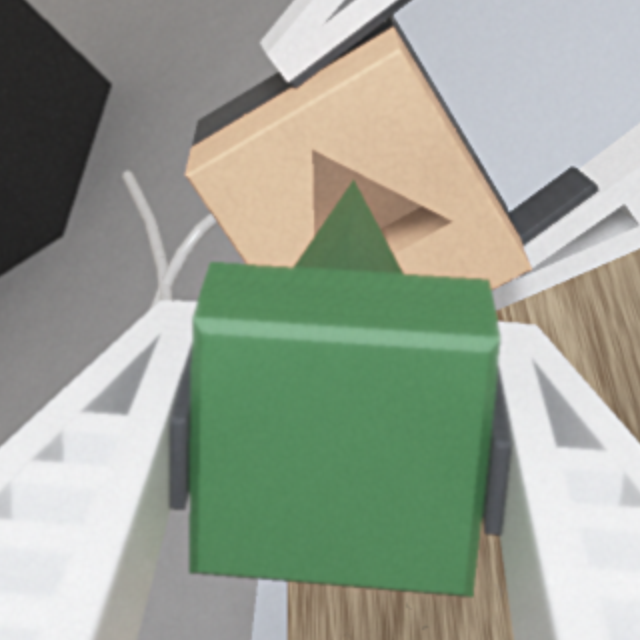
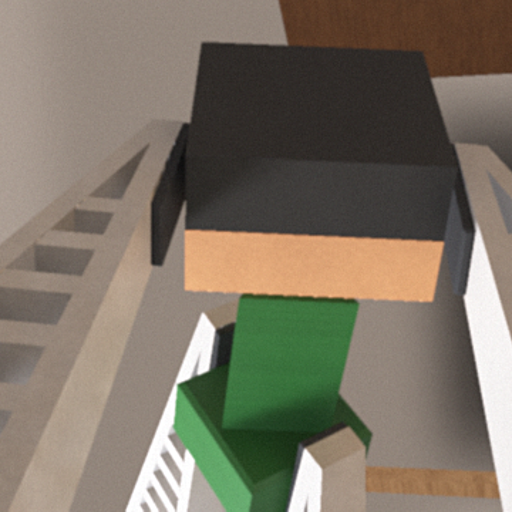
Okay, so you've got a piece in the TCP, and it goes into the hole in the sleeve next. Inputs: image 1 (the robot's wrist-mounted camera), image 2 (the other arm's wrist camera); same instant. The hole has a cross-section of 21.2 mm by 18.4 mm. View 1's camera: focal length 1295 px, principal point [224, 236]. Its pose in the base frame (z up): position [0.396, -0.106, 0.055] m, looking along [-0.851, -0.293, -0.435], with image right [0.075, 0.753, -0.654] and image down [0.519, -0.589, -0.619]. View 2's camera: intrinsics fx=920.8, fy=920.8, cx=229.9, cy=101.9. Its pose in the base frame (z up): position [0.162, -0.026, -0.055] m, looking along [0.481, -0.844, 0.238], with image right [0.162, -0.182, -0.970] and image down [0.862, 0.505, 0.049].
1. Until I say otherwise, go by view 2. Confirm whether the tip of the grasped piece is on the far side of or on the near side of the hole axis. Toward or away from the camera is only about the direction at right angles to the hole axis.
Far side
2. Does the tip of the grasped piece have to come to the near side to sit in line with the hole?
Yes
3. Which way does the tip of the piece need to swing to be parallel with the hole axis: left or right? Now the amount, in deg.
Left, 4 degrees
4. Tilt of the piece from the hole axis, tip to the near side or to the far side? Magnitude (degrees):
Near side, 1 degree
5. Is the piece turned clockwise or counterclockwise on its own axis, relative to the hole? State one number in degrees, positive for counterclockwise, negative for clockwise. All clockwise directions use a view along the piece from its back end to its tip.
-34
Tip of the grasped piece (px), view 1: [348, 266]
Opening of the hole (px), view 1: [360, 223]
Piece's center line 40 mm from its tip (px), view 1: [339, 424]
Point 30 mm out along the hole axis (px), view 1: [372, 326]
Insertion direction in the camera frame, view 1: [0.05, -0.39, 0.92]
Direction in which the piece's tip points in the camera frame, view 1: [0.11, -0.35, 0.93]
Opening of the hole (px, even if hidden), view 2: [304, 226]
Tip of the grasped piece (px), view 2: [296, 276]
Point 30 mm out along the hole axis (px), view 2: [292, 360]
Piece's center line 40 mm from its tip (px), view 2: [269, 429]
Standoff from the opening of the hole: 12.2 mm
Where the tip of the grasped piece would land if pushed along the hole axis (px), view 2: [301, 218]
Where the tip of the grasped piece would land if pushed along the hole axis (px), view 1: [345, 228]
